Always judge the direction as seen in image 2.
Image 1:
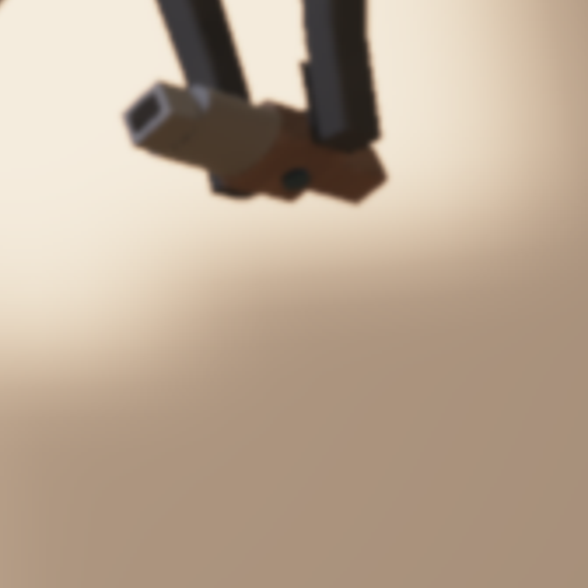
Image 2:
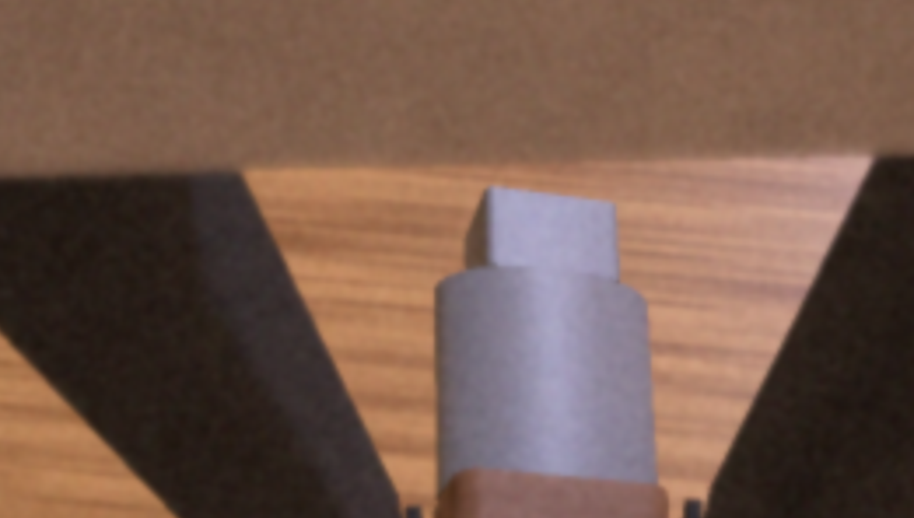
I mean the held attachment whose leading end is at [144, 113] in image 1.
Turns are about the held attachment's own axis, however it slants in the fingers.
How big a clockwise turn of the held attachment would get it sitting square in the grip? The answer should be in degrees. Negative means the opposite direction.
-15

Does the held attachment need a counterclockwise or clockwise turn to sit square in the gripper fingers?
Counterclockwise
